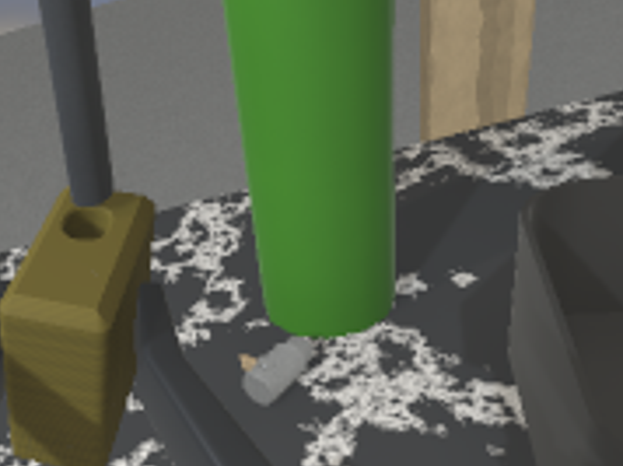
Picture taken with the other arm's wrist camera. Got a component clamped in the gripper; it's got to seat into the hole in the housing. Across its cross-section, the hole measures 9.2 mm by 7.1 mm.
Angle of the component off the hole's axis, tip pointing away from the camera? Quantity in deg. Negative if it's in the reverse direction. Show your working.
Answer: Tip at [93, 194]
20 mm back along its center line: [75, 74]
If it were straight, that would be at [94, 76]
The difference has a component of 3.8 px further from the camera
At about 3.02 px/mm, that's 3.8 / 3.02 = 1.3 mm
Its rear end leans asin(1.3 / 20) = 4° that way, so its tip points nearer to the camera
=> -4
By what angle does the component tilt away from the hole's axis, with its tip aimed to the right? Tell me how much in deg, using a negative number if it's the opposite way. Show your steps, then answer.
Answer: Tip at [93, 194]
20 mm back along its center line: [75, 74]
If it were straight, that would be at [94, 76]
The difference has a component of 19.4 px to the left
At about 6.86 px/mm, that's 19.4 / 6.86 = 2.8 mm
Its rear end leans asin(2.8 / 20) = 8° that way, so its tip points to the right
=> 8
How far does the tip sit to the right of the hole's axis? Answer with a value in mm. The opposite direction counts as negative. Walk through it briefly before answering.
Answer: Tip at [93, 194], hole at [87, 221]
Gap along the axis ≈ 2.3 mm
Pushed straight in, it lands at [93, 206]
Its miss has a component of 5.6 px to the right
Scale that way ≈ 6.13 px/mm
Offset = 5.6 / 6.13 = 0.9 mm
=> 0.9
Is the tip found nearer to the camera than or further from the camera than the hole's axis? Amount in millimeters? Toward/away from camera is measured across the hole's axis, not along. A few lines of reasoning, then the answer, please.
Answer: Tip at [93, 194], hole at [87, 221]
Gap along the axis ≈ 2.3 mm
Pushed straight in, it lands at [93, 206]
Its miss has a component of 15.0 px further from the camera
Scale that way ≈ 3.51 px/mm
Offset = 15.0 / 3.51 = 4.3 mm
=> 4.3 mm further
